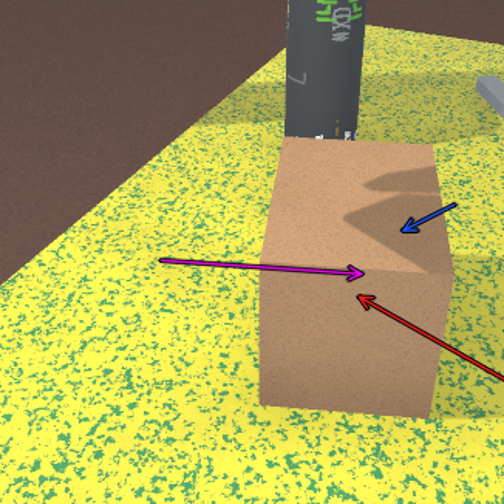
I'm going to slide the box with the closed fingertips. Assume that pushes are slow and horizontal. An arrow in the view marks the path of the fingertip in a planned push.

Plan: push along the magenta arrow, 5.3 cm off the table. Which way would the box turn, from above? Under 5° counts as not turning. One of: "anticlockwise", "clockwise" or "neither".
anticlockwise
